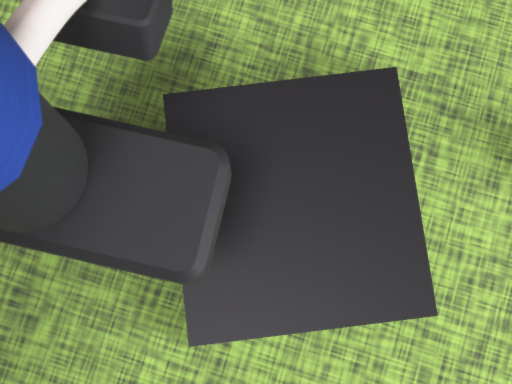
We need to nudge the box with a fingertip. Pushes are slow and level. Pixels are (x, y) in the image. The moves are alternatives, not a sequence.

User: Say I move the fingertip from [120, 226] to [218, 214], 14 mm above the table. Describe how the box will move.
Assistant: It slides along with almost no turn.

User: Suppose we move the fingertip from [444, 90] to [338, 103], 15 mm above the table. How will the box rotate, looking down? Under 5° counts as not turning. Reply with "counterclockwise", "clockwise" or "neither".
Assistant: counterclockwise

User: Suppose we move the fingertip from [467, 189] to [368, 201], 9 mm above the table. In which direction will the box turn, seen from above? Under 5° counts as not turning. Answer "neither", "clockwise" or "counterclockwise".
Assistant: neither

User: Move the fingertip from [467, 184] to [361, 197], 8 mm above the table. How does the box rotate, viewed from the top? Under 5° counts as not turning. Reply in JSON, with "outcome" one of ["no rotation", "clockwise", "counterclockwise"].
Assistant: {"outcome": "no rotation"}

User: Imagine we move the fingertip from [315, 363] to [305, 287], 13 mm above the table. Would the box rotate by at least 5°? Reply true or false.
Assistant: false

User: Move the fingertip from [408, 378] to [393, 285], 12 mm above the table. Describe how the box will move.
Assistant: It slides, and turns counterclockwise by about 10° (seen from above).

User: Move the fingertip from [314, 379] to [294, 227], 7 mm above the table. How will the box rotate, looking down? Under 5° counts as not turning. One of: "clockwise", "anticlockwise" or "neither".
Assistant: neither

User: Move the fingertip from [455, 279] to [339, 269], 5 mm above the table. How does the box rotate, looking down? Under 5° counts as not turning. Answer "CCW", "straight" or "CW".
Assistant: CW

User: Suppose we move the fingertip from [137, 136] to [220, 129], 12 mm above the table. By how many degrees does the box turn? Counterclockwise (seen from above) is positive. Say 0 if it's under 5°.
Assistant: -16
